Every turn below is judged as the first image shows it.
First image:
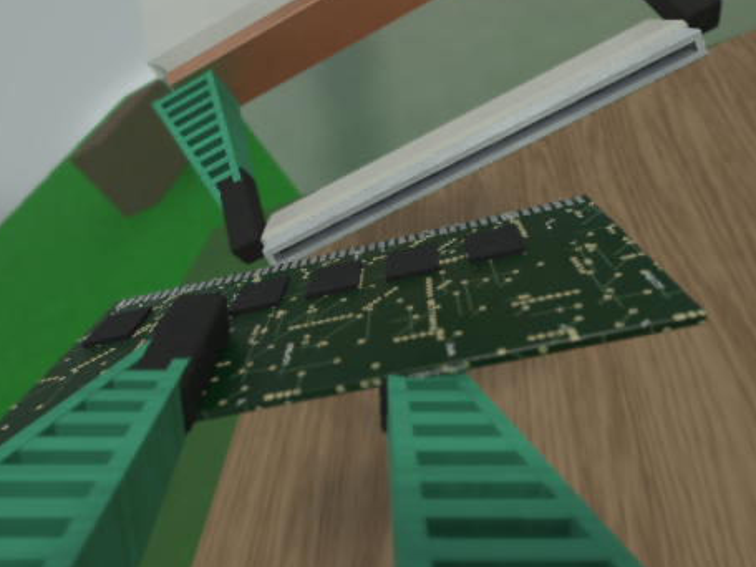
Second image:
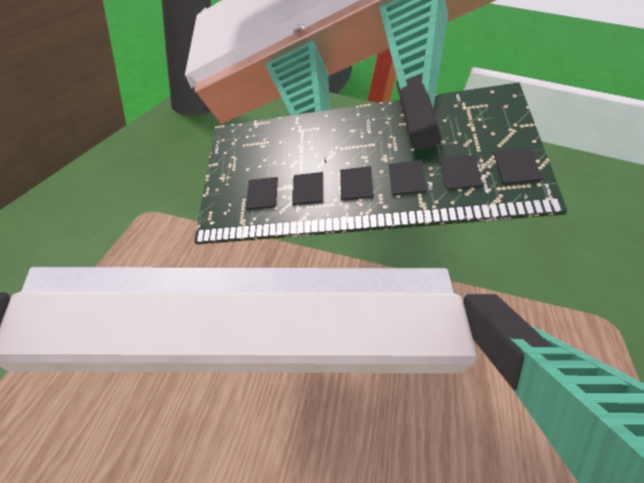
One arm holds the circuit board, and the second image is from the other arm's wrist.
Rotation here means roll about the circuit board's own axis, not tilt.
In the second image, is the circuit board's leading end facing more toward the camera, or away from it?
toward
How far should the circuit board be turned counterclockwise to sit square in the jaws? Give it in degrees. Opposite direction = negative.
-15
